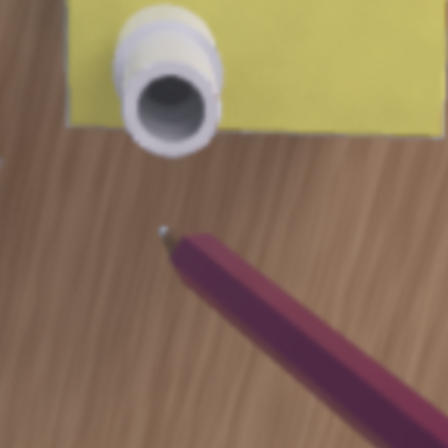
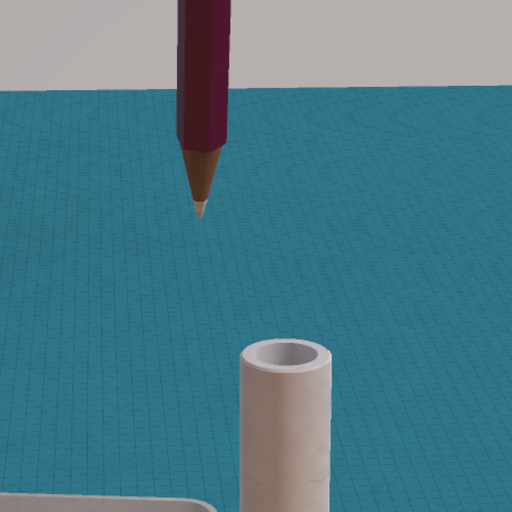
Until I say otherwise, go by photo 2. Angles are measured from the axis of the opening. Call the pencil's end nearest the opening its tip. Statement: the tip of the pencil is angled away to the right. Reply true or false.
false

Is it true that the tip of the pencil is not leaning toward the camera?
Yes

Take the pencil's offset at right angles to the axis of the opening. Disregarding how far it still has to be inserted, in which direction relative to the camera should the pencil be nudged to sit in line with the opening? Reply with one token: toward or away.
away

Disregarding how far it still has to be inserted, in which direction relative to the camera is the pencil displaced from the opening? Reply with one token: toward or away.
toward

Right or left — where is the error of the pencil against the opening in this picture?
Left

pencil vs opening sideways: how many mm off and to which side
14.2 mm, left

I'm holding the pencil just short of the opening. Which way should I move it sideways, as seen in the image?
Right.
